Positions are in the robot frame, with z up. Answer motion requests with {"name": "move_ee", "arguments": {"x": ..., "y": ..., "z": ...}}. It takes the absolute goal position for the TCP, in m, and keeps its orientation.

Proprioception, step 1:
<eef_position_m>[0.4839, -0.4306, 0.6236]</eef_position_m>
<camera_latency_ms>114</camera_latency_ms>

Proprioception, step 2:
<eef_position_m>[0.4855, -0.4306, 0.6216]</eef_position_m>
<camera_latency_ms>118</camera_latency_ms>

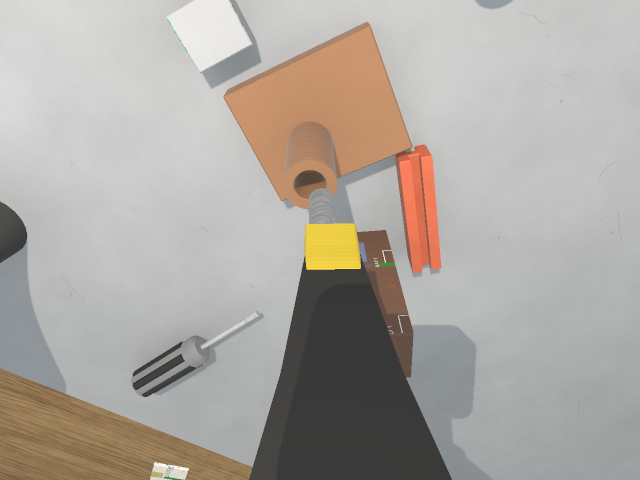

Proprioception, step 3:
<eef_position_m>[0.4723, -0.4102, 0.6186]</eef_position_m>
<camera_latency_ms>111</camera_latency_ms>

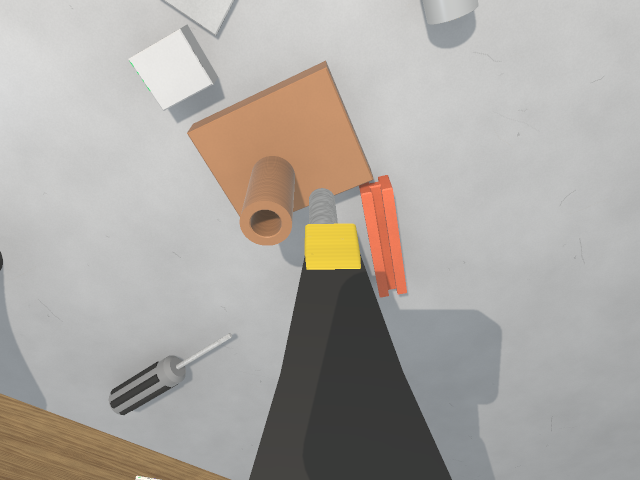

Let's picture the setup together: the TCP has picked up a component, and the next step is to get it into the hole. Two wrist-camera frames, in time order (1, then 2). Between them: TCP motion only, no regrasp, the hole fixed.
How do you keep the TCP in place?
{"name": "move_ee", "arguments": {"x": 0.4723, "y": -0.4102, "z": 0.6186}}
